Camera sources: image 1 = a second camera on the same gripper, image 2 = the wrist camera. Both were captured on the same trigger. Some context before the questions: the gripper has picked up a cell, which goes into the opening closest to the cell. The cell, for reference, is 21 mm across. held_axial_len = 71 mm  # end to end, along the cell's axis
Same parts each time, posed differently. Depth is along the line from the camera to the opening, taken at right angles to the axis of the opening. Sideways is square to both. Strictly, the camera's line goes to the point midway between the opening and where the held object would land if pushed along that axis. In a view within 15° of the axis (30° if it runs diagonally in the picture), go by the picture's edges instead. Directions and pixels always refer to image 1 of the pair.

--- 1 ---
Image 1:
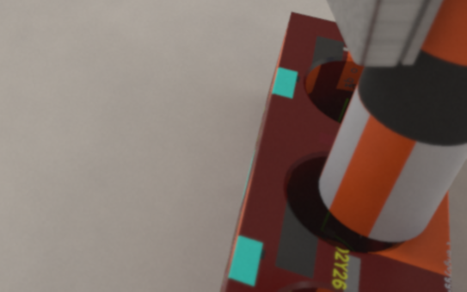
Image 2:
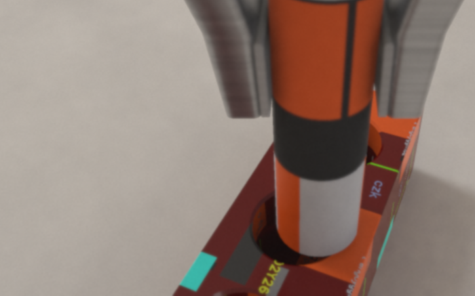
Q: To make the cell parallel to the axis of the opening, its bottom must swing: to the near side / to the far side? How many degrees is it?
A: 2° to the far side

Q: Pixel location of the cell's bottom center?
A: (372, 198)

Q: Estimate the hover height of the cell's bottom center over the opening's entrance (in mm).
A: 0

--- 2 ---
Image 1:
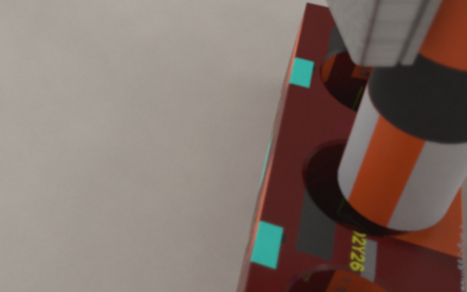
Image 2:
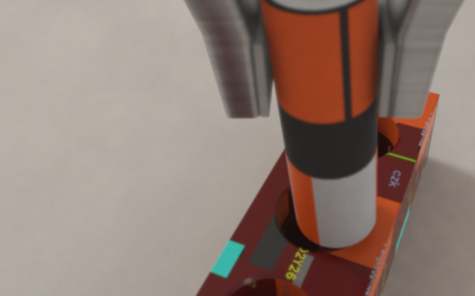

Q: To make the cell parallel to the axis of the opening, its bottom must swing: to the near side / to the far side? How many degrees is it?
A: 3° to the near side

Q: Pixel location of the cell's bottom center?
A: (391, 186)

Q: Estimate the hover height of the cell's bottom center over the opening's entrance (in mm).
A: 3

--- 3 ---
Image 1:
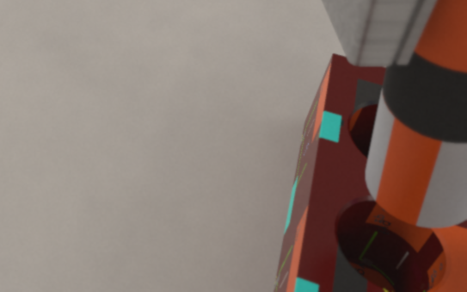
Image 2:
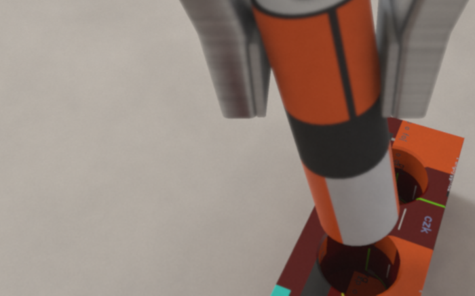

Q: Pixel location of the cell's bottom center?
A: (420, 183)

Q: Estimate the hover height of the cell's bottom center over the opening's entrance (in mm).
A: 23

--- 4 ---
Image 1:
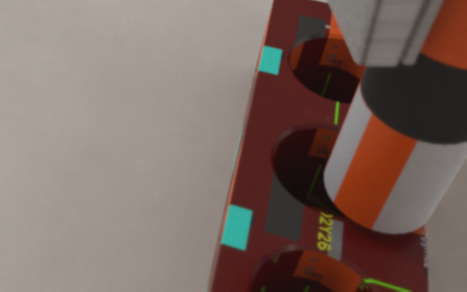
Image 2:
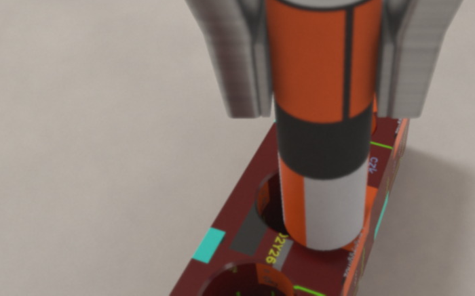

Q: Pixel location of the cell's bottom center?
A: (376, 189)

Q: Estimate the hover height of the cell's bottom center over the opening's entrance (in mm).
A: 3

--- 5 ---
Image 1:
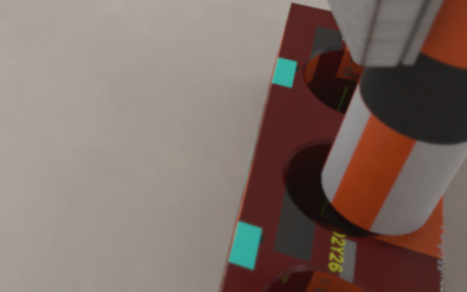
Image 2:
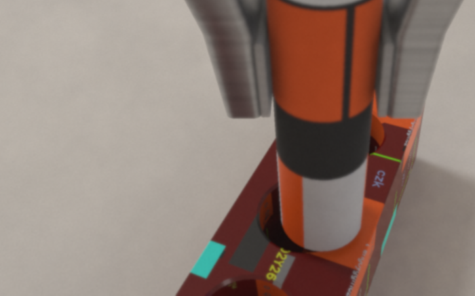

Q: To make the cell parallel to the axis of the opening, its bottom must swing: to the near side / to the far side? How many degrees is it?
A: 1° to the far side

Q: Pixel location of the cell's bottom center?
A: (374, 191)

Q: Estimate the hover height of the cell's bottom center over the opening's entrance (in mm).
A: 2

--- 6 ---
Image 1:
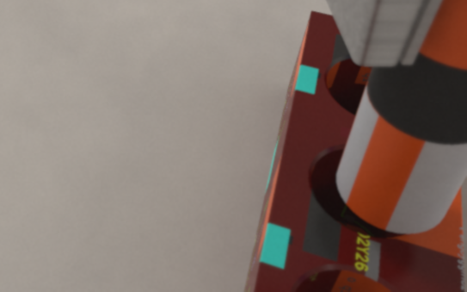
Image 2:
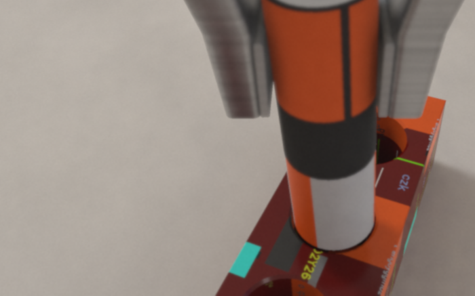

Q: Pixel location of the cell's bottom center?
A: (390, 189)

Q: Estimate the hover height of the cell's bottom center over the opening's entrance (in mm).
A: 9
